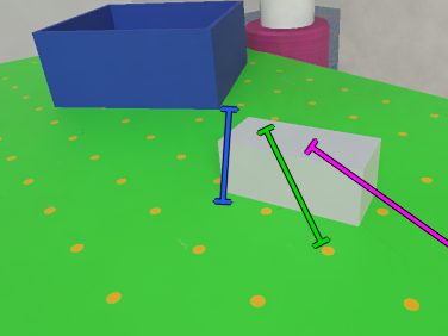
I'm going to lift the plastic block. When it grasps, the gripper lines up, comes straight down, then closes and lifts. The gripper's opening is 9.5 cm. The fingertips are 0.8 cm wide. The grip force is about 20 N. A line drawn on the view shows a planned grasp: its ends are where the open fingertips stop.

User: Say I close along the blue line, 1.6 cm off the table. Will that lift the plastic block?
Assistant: No.
